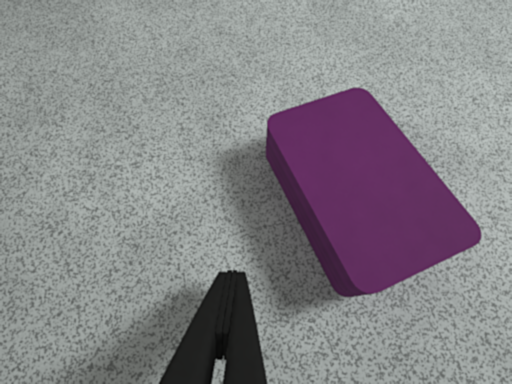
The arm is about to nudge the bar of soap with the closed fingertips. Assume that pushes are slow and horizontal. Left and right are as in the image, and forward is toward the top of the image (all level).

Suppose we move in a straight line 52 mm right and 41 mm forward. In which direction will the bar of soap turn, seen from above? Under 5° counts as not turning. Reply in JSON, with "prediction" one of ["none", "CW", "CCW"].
{"prediction": "none"}
